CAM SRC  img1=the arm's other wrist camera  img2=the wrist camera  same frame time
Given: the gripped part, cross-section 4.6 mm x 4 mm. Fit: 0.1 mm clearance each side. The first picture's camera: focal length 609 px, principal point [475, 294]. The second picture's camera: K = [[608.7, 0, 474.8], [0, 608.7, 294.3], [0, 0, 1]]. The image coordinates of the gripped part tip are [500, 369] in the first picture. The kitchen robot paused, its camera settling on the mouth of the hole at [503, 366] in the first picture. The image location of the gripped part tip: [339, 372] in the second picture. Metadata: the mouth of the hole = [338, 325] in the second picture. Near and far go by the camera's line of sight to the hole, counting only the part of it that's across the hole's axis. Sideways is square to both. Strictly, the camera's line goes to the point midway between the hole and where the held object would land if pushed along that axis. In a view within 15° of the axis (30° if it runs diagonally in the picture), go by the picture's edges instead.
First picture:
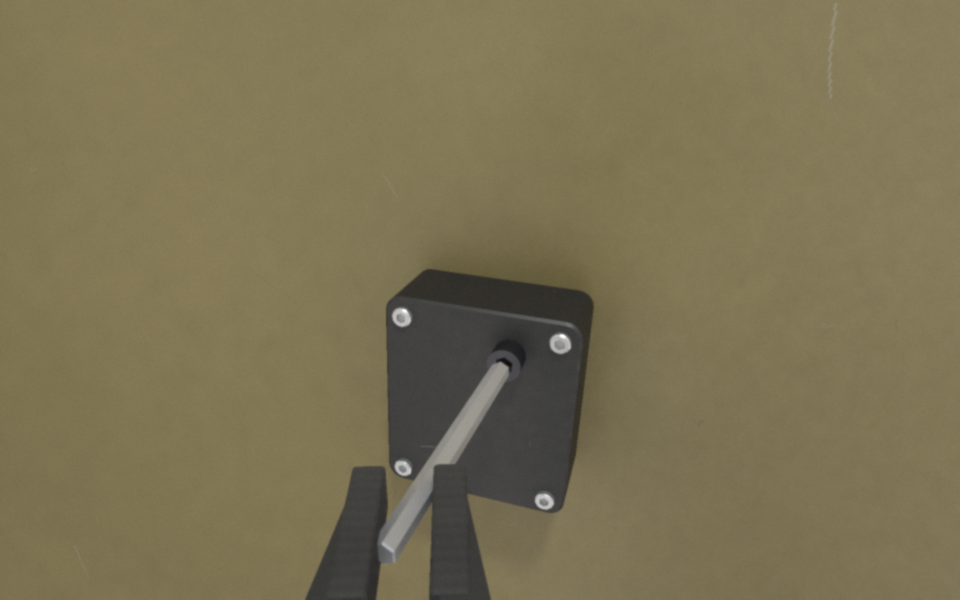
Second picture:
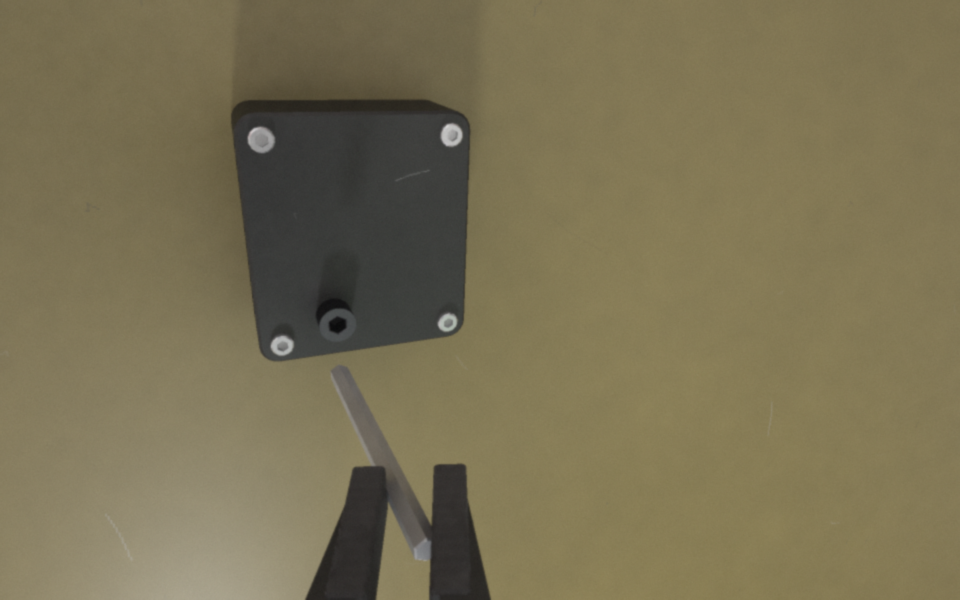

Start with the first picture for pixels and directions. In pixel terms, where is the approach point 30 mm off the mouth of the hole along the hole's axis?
[468, 431]

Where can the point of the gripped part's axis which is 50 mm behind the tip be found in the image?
[406, 516]

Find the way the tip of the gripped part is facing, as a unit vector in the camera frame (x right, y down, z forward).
[0.34, -0.37, 0.86]

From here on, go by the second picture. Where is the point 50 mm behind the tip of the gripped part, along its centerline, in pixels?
[409, 514]

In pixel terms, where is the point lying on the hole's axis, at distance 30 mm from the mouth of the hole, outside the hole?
[363, 388]

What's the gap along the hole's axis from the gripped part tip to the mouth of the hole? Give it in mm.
12 mm

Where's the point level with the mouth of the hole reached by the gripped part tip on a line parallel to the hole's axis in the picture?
[330, 347]

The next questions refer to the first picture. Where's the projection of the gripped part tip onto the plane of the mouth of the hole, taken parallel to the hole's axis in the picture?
[513, 346]

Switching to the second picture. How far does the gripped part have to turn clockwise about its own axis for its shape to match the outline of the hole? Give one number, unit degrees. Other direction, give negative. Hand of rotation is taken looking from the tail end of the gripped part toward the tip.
2

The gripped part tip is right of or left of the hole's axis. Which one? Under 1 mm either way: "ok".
left

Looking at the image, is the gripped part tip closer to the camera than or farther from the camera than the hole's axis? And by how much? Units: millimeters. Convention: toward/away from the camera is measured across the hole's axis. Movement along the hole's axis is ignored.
farther, 5 mm

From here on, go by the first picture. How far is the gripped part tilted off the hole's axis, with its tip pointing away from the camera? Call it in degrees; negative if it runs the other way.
-3

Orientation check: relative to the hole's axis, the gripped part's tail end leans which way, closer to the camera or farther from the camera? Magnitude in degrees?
farther, 3 degrees

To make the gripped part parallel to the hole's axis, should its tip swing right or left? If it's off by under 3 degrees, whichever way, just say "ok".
ok

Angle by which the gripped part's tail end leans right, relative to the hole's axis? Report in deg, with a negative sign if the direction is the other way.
-2
